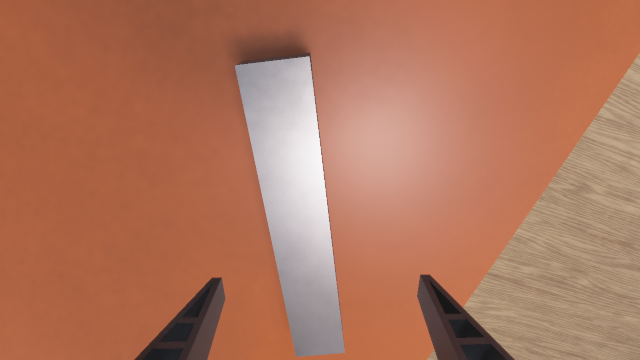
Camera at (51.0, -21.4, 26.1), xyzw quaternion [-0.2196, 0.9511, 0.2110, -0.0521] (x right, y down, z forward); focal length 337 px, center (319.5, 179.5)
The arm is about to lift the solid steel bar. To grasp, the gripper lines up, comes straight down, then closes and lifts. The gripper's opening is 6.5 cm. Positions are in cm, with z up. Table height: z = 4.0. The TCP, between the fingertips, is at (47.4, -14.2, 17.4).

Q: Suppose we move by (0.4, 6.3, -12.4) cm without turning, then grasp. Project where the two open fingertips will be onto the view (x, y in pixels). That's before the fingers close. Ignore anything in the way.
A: (232, 225) and (320, 224)

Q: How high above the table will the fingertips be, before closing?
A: 1.1 cm

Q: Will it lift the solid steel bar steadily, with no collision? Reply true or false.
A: false

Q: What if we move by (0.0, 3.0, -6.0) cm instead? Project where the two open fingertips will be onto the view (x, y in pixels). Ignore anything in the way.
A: (233, 246) and (356, 244)

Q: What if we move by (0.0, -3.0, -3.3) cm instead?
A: (270, 174) and (438, 172)

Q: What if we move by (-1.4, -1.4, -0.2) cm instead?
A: (278, 268) and (474, 265)
